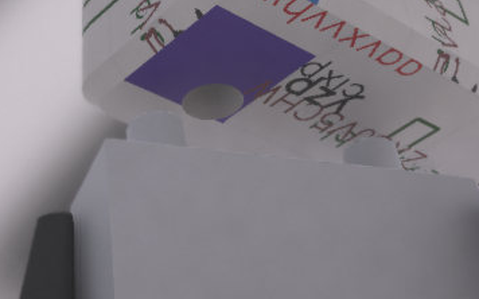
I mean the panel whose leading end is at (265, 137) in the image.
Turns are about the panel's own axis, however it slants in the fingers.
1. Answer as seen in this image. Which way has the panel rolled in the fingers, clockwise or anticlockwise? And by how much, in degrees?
Clockwise, 19°
